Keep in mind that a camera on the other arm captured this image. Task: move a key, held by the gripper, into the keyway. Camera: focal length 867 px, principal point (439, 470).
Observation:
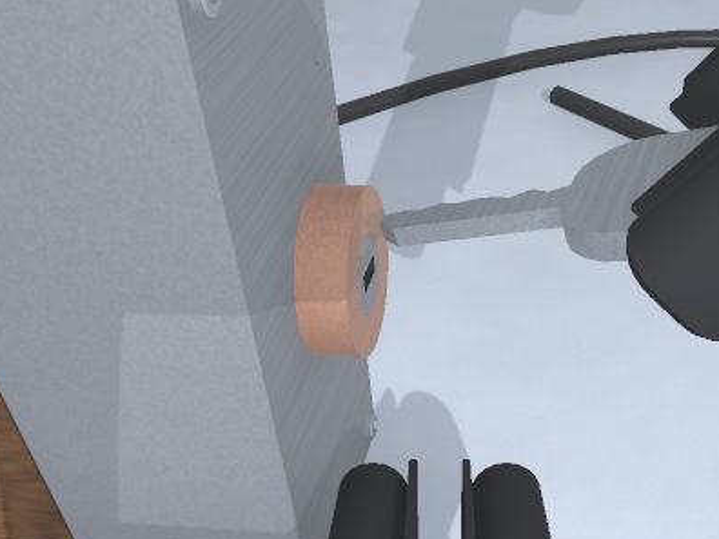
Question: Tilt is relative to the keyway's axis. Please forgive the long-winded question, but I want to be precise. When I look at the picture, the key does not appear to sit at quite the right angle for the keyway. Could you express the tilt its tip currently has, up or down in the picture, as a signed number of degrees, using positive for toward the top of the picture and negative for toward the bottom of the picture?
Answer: -8°

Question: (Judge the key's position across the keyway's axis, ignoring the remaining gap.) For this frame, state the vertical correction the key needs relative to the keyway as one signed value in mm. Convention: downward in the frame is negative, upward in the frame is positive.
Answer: -6.5 mm

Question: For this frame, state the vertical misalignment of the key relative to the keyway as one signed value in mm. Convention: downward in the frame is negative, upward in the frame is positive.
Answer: +6.5 mm

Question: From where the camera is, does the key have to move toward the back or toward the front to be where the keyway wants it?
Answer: back

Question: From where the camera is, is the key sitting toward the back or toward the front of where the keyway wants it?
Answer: front

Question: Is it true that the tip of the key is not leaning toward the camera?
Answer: Yes

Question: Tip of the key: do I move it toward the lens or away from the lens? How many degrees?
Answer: Toward the lens, 16°

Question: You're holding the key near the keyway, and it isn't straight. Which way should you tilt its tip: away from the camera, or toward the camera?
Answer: toward
